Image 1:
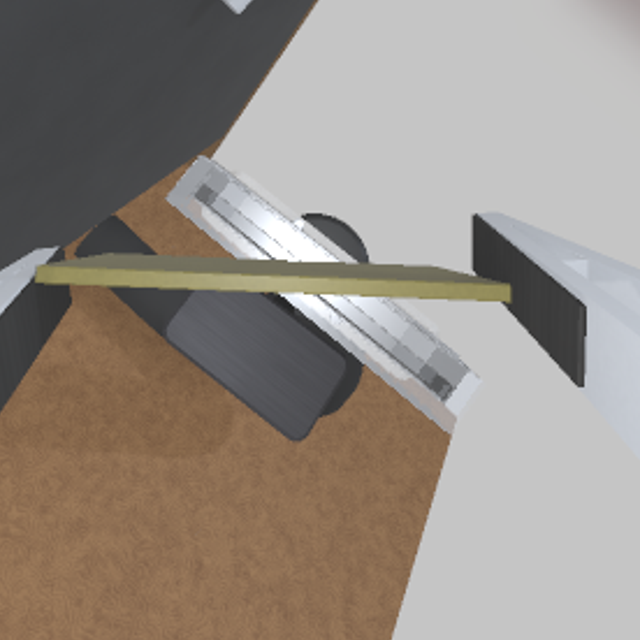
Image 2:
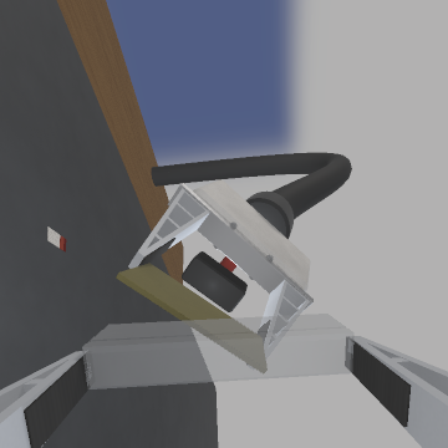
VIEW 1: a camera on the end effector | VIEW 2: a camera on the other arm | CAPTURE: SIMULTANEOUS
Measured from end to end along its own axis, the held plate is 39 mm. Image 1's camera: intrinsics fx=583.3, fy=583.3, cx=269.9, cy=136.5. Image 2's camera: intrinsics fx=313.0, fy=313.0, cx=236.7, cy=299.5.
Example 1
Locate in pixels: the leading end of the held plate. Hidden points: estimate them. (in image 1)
(271, 265)
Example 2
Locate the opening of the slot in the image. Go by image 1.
(317, 286)
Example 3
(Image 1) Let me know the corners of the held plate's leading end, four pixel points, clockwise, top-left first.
(111, 253), (432, 266), (432, 278), (111, 265)
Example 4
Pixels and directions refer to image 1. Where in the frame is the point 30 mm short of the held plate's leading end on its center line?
(272, 278)
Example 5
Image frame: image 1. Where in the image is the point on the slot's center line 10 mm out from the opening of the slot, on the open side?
(318, 289)
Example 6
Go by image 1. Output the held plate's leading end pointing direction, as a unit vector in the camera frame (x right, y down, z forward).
[0.00, 0.15, 0.99]
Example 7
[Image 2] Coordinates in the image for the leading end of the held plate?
(193, 325)
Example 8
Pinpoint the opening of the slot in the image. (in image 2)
(221, 335)
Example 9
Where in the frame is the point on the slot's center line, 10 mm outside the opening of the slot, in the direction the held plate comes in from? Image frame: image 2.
(220, 327)
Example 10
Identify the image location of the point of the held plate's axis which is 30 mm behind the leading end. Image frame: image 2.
(203, 306)
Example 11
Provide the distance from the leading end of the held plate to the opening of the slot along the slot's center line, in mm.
7.4 mm
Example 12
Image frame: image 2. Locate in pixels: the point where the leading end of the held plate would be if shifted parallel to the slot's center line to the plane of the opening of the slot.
(191, 331)
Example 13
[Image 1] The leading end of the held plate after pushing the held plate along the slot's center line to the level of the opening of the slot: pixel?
(273, 265)
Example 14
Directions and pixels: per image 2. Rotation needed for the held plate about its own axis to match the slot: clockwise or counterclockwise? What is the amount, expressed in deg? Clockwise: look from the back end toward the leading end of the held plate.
clockwise, 36.3°
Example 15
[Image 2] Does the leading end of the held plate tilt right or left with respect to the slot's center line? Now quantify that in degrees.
left, 5.0°
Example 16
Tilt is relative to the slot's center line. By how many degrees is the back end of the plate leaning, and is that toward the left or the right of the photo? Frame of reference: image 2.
5.0°, toward the right.
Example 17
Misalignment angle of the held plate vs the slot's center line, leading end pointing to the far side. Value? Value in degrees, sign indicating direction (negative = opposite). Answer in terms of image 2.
+0.7
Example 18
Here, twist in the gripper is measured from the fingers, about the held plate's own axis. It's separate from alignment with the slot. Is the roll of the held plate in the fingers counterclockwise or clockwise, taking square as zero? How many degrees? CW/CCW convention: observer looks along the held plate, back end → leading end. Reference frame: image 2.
clockwise, 6.8°
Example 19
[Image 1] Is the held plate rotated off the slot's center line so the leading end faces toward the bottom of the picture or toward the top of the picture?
up
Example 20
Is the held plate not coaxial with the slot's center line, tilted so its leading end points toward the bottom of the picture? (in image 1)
no
